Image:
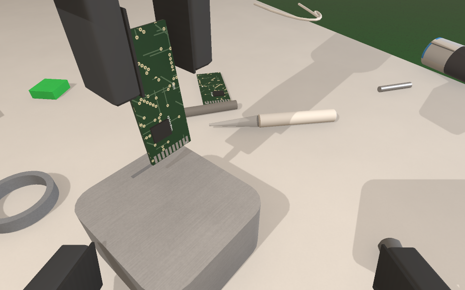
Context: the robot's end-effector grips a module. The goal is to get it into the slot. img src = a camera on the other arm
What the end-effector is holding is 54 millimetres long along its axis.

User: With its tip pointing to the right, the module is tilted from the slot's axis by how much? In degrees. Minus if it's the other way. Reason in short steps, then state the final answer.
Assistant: Tip at [171, 152]
50 mm back along its center line: [141, 38]
If it were straight, that would be at [150, 40]
The difference has a component of 7.9 px to the left
At about 3.01 px/mm, that's 7.9 / 3.01 = 2.6 mm
Its upper end leans asin(2.6 / 50) = 3° that way, so its tip points to the right
Final answer: 3
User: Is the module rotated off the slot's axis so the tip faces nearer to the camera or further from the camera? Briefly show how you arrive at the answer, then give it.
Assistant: Tip at [171, 152]
50 mm back along its center line: [141, 38]
If it were straight, that would be at [150, 40]
The difference has a component of 4.1 px further from the camera
At about 1.01 px/mm, that's 4.1 / 1.01 = 4.1 mm
Its upper end leans asin(4.1 / 50) = 5° that way, so its tip points nearer to the camera
Final answer: nearer
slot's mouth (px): [152, 164]
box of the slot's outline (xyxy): [130, 151, 172, 178]
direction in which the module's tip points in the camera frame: [0.08, 0.80, 0.59]
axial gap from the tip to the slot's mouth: 6.7 mm
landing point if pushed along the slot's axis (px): [174, 163]
